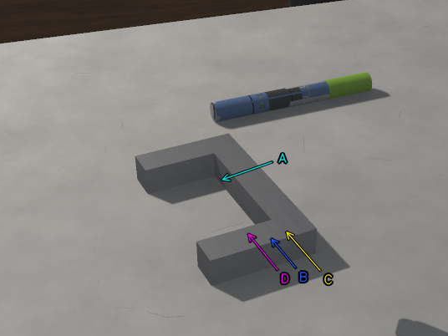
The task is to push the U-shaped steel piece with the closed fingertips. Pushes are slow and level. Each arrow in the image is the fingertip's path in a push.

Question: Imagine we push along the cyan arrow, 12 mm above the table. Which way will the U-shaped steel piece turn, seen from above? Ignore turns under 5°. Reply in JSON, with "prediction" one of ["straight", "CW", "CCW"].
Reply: {"prediction": "CCW"}
